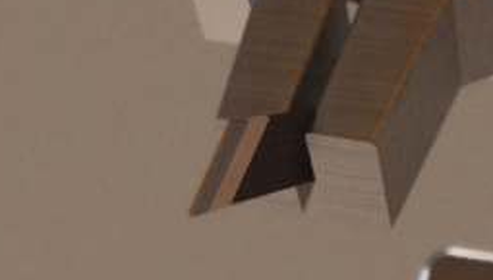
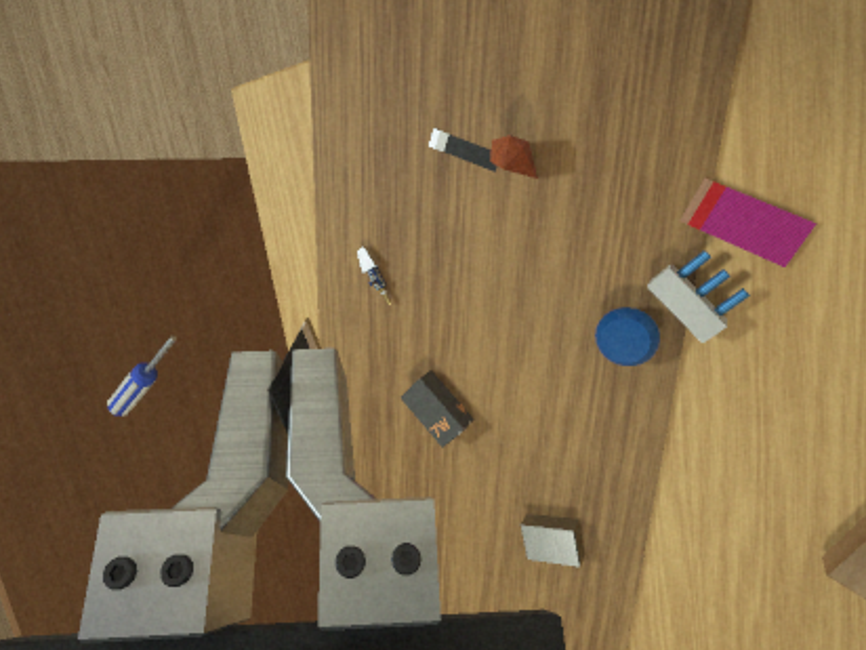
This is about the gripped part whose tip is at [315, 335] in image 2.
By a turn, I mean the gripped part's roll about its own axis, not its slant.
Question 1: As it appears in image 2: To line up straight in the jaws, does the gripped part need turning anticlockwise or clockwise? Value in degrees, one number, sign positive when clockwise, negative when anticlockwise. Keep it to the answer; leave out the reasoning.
17
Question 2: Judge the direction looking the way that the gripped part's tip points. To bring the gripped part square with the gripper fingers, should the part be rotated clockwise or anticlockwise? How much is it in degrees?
Clockwise, 17 degrees
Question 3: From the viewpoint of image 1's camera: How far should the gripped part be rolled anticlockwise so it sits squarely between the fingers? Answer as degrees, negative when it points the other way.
17
